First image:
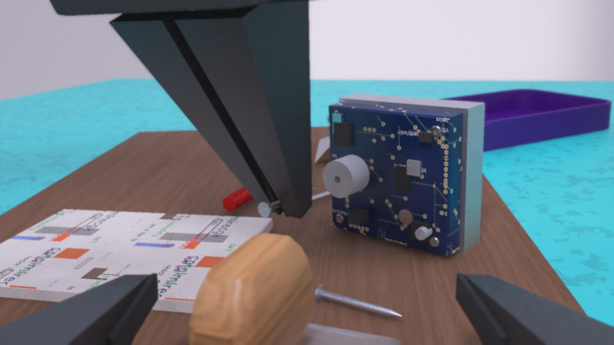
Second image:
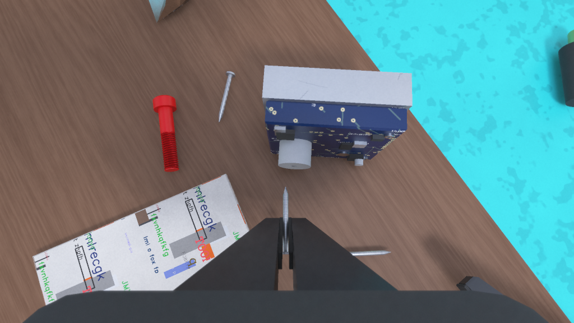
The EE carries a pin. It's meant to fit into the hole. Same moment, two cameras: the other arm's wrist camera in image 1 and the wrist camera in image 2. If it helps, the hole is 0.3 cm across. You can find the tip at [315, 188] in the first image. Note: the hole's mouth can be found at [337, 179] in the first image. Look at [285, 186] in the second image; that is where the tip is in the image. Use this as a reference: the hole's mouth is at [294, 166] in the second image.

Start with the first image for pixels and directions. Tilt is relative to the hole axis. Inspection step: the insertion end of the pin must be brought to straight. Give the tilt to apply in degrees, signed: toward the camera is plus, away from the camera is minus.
4°
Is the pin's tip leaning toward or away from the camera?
It's leaning away from the camera.
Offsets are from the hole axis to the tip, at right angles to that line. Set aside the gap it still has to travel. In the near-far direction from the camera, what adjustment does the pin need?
Move it nearer the camera.
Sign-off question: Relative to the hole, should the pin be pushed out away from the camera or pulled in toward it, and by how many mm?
In toward the camera, 4 mm
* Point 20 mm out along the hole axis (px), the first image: [305, 192]
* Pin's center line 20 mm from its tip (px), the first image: [283, 201]
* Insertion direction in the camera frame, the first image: [0.65, -0.24, 0.72]
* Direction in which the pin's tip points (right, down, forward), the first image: [0.61, -0.23, 0.76]
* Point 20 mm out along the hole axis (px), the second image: [292, 208]
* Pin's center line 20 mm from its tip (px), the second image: [285, 229]
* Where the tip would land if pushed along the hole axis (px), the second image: [286, 166]
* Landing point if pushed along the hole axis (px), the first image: [330, 182]
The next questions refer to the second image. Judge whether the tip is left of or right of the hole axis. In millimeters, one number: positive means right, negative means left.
-4
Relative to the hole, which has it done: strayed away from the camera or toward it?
away
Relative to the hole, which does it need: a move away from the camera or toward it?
toward
